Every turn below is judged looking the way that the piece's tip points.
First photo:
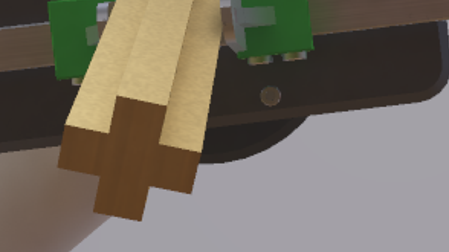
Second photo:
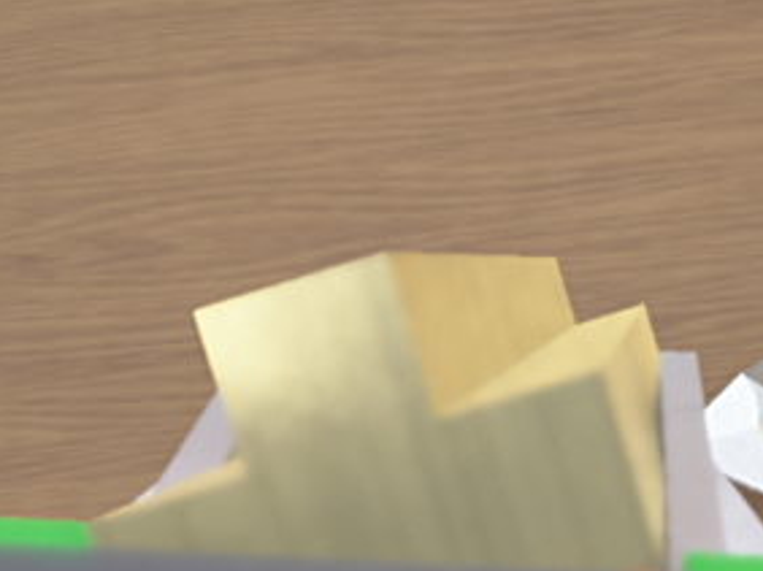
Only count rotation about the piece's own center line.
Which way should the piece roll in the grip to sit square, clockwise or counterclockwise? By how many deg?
20° clockwise
